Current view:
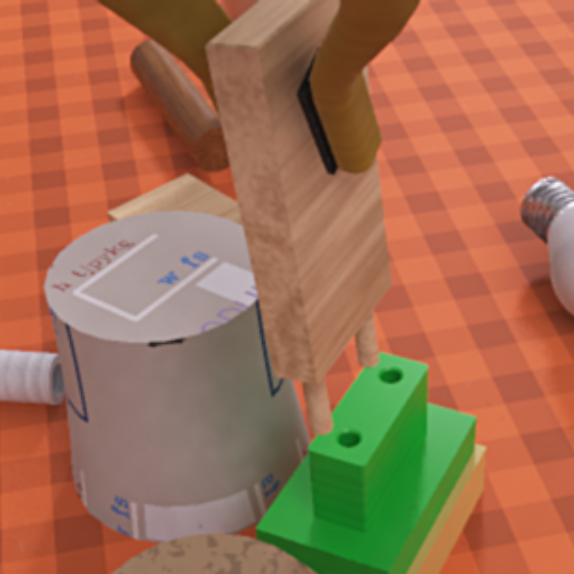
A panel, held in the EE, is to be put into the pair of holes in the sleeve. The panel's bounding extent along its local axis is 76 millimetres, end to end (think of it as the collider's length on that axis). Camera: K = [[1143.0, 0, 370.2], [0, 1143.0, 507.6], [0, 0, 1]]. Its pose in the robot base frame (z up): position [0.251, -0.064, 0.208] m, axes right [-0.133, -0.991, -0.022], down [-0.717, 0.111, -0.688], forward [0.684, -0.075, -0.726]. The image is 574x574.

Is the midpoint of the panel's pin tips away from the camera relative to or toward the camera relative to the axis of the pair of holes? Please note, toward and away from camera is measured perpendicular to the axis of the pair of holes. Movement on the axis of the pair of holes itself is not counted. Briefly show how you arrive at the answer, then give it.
Tip at [346, 395], pair of holes at [370, 405]
Gap along the axis ≈ 14.2 mm
Pushed straight in, it lands at [348, 448]
Its miss has a component of 41.6 px toward the camera
Scale that way ≈ 3.22 px/mm
Offset = 41.6 / 3.22 = 12.9 mm
So: Toward

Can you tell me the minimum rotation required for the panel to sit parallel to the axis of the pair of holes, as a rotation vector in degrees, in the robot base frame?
[5, -4, 0]

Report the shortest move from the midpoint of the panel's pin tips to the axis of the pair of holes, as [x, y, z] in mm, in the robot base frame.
[12.4, -6.1, 0.0]

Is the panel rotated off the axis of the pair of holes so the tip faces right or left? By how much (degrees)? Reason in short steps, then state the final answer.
Tip at [346, 395]
50 mm back along its center line: [308, 159]
If it were straight, that would be at [335, 165]
The difference has a component of 26.2 px left
At about 6.03 px/mm, that's 26.2 / 6.03 = 4.3 mm
Its back end leans asin(4.3 / 50) = 5° that way, so its tip points right
So: Right, 5 degrees

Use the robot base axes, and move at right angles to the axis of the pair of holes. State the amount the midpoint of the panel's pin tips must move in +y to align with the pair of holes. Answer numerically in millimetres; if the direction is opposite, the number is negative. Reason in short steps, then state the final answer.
Move right ≈ 4.8 mm, along [-0.10, -1.00, 0.00]
Move away from the camera ≈ 12.9 mm, along [1.00, -0.10, 0.00]
y: 4.8 × -1.0 + 12.9 × -0.1 = -6.1 mm
So: -6.1

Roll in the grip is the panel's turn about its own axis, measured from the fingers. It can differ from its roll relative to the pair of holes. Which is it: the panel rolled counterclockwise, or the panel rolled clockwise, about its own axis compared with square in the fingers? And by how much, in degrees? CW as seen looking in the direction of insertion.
0 degrees

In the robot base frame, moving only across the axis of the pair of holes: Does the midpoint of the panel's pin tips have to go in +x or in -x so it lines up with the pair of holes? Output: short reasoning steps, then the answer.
Move right ≈ 4.8 mm, along [-0.10, -1.00, 0.00]
Move away from the camera ≈ 12.9 mm, along [1.00, -0.10, 0.00]
x: 4.8 × -0.1 + 12.9 × 1.0 = 12.4 mm
So: +x

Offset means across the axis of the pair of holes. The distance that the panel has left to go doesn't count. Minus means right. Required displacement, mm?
-4.8 mm

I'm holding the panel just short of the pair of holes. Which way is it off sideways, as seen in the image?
Left.

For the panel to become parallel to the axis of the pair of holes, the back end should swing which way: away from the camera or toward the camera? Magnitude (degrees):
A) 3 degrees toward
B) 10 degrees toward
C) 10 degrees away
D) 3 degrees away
A

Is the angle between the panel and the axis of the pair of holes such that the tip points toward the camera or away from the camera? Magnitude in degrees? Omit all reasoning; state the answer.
Toward, 3 degrees
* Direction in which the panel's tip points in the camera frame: [0.11, 0.72, 0.69]
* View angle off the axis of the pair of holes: 49 degrees
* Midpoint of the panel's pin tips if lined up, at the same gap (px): [368, 353]
